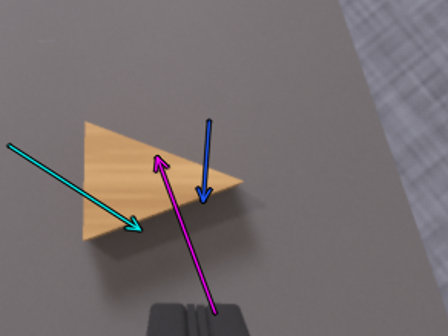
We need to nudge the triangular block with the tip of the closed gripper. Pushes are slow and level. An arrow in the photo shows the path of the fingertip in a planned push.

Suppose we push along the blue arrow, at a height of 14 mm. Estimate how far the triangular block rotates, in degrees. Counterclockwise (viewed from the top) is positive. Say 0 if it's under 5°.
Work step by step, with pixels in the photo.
The push goes from (209, 121) to (203, 201).
In the photo, it goes mostly down.
The center of mass is at (137, 183).
The push's line passes right of the center of mass.
Pushing down, right of the center of mass, turns it clockwise.
Answer: -40
